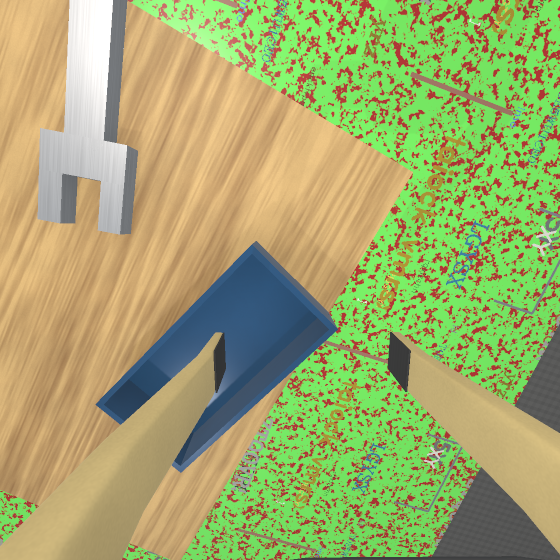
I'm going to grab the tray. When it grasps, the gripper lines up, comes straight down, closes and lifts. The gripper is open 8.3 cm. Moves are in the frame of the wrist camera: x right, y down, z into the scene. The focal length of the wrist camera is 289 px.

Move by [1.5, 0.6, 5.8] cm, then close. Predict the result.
It's held firmly, and lifts cleanly.

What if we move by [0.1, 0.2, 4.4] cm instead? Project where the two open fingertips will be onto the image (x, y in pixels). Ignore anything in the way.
[239, 337] and [364, 337]

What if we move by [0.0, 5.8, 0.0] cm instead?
[225, 465] and [388, 465]

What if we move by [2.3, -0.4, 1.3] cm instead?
[270, 338] and [420, 338]

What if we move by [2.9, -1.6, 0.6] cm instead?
[282, 317] and [439, 316]

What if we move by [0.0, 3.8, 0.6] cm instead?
[227, 420] and [384, 419]

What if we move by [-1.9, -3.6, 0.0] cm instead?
[187, 280] and [350, 279]

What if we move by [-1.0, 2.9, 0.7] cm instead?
[209, 401] and [364, 400]
